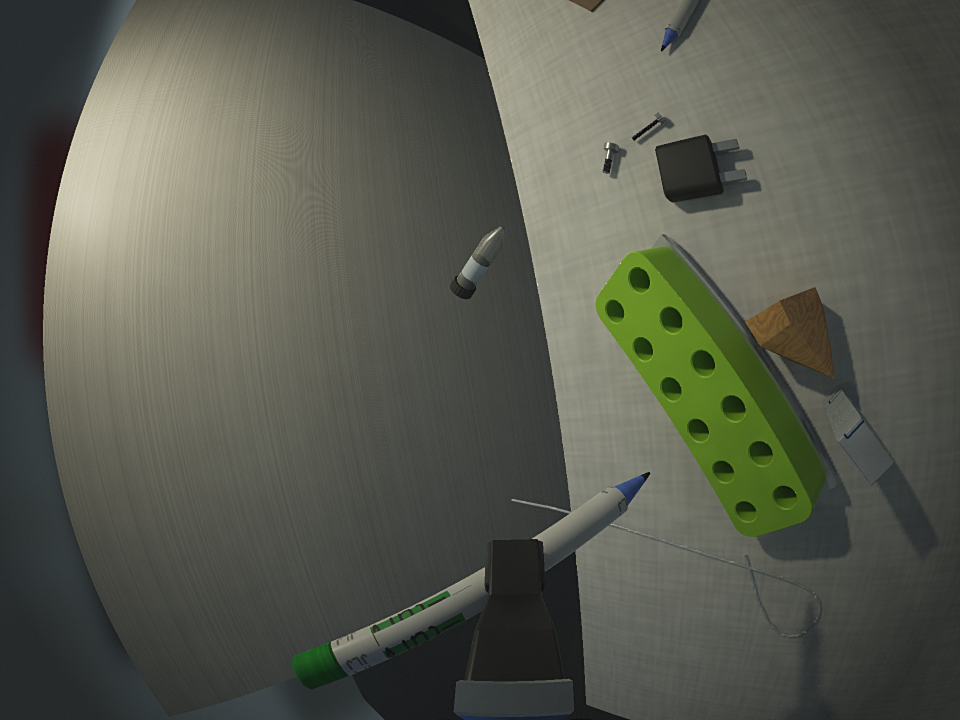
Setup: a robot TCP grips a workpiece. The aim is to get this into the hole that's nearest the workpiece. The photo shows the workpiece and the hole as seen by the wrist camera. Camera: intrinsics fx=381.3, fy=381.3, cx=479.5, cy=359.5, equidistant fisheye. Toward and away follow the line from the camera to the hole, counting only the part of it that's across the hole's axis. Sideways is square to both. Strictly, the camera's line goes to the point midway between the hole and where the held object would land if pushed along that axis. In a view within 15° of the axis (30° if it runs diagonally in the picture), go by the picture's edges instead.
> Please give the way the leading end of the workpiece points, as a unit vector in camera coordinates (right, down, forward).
[0.84, -0.33, 0.42]
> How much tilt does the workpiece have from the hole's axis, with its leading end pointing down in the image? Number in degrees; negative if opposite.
-0.7
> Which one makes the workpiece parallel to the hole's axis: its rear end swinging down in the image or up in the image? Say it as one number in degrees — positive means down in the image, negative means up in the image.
-0.7
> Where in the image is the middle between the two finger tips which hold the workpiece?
[514, 560]
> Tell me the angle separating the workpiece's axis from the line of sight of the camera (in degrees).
51.2 deg
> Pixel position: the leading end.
[649, 472]
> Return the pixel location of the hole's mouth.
[733, 409]
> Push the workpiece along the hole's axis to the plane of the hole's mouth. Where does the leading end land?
[731, 399]
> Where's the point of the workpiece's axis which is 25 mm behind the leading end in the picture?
[608, 505]
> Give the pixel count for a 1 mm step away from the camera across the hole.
1.5
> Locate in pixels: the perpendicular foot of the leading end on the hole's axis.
[651, 484]
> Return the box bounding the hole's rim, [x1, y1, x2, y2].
[721, 396, 744, 421]
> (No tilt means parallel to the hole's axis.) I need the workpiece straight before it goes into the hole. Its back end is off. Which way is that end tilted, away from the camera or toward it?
Away from the camera.
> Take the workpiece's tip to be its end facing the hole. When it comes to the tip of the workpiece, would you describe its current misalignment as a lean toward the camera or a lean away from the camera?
Toward
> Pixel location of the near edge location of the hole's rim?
[741, 401]
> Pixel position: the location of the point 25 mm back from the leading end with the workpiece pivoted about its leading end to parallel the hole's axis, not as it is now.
[608, 504]
